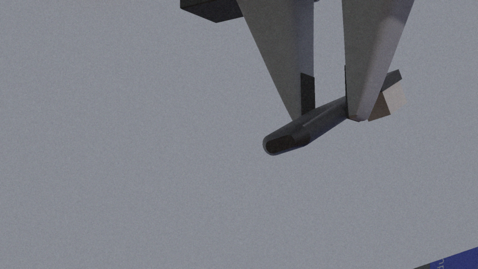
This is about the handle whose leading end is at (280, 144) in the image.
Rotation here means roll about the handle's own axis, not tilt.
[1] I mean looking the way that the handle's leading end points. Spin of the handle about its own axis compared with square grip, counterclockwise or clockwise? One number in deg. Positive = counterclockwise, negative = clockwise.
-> -9.2
